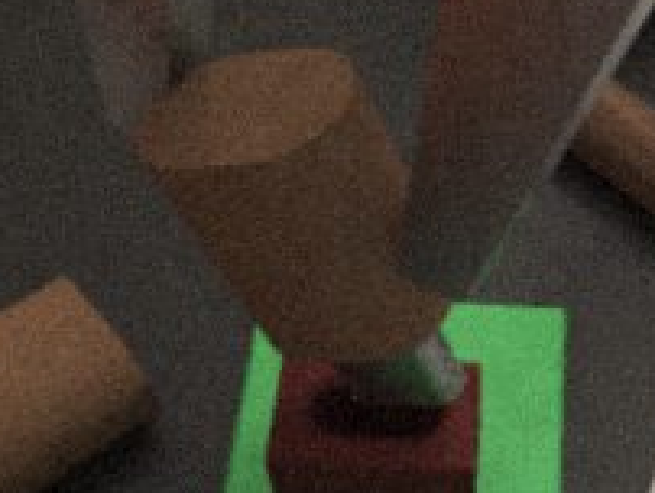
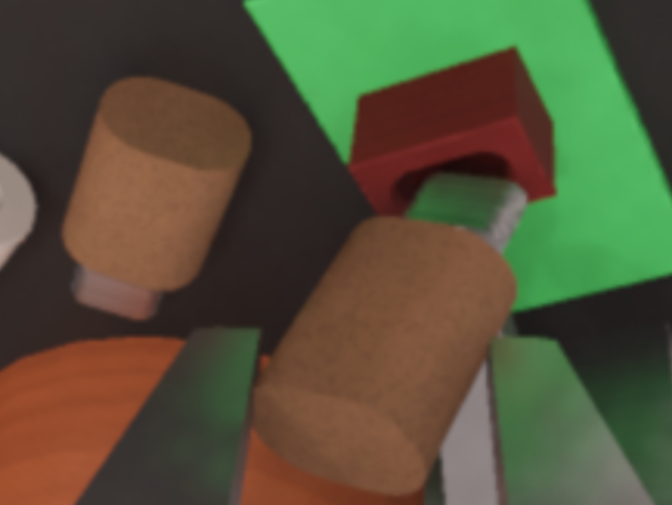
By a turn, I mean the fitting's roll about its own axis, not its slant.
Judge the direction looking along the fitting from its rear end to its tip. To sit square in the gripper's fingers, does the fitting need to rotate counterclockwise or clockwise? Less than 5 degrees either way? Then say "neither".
clockwise
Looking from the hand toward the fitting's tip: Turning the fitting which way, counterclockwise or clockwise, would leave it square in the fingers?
clockwise
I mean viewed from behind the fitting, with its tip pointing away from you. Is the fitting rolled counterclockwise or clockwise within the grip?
counterclockwise
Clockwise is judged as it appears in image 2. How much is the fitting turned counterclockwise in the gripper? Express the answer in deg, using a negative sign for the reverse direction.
17
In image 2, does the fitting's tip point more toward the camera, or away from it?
away
